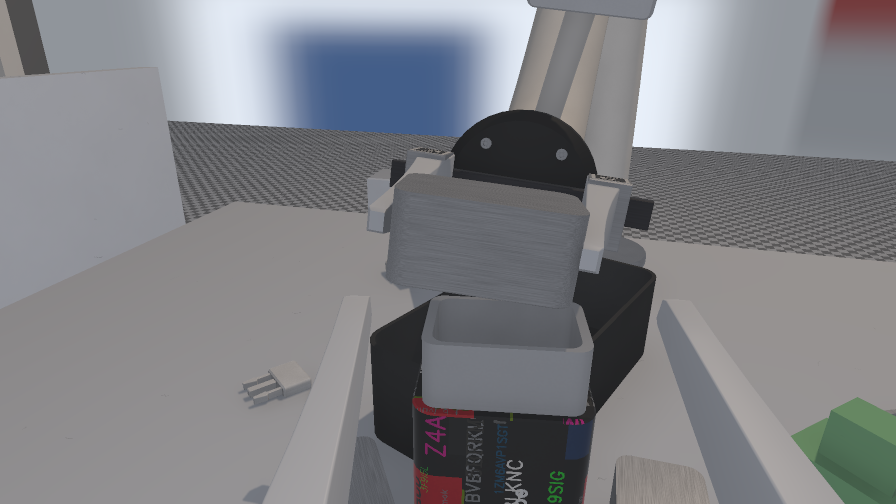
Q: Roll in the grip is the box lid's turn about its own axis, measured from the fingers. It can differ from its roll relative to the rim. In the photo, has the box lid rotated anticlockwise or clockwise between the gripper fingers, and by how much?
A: It has rotated 8° anticlockwise between the fingers.
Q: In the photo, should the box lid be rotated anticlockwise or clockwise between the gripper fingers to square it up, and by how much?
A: It should be rotated 8° clockwise between the fingers.
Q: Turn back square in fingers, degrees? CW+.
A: +8°
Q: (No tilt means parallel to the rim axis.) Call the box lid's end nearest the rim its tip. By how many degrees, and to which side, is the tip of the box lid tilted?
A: 6° to the left
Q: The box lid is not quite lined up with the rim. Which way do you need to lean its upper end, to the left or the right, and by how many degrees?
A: To the left, 6°
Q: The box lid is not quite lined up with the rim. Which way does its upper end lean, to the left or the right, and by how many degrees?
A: To the right, 6°
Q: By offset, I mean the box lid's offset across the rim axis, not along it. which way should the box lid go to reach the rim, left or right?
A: right
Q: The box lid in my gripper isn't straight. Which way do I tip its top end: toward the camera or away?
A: Toward the camera.
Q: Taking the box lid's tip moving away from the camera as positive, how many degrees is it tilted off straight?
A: -6°
